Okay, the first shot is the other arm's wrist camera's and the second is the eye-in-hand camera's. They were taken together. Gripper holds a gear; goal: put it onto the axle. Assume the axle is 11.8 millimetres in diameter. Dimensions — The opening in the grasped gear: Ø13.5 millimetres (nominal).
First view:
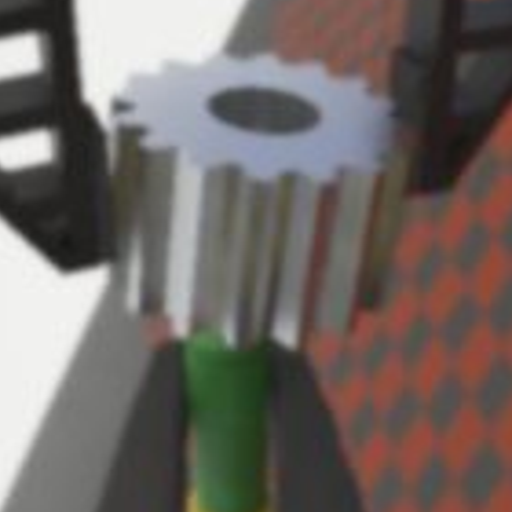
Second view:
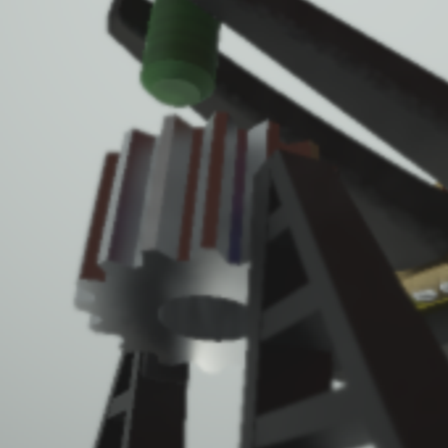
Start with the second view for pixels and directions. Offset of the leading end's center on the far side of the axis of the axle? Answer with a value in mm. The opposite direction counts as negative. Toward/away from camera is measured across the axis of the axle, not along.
3.2
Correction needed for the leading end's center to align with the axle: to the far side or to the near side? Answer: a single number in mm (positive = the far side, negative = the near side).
-3.2
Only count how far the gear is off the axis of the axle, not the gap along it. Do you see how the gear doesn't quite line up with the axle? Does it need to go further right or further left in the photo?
It needs to go further left.
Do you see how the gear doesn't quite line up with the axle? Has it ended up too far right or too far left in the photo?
It's ended up too far right.
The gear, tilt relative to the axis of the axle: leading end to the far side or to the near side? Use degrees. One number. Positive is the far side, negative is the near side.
9
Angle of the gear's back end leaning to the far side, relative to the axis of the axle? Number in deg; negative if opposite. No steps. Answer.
-9
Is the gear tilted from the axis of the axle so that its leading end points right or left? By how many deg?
Right, 1°
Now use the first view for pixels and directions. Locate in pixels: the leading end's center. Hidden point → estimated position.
(245, 265)
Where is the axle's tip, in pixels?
(226, 311)
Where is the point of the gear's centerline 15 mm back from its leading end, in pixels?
(258, 157)
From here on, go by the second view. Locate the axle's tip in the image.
(175, 93)
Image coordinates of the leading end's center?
(220, 193)
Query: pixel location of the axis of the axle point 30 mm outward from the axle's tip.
(151, 274)
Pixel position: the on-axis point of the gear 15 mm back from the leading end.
(213, 280)
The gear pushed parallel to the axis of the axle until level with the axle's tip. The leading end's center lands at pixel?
(227, 111)
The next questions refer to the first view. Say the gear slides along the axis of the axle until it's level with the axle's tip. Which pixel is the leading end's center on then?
(246, 352)
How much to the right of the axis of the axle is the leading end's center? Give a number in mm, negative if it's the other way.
2.5
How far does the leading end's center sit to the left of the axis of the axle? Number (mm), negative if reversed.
-2.5
